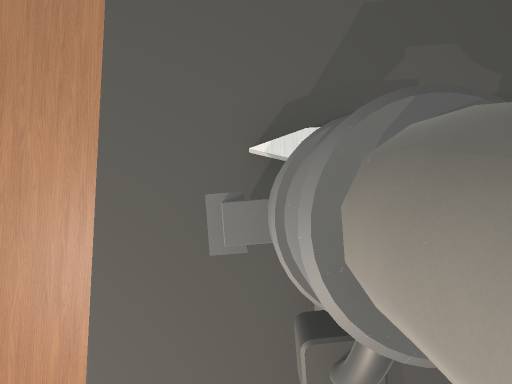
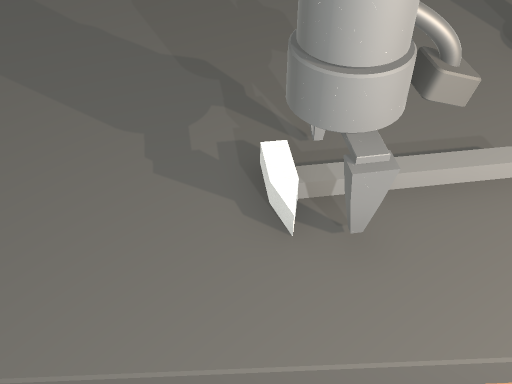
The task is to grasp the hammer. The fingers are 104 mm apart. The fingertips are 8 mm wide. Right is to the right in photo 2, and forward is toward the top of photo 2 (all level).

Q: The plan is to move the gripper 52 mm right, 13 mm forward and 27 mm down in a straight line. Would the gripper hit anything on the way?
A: Yes.
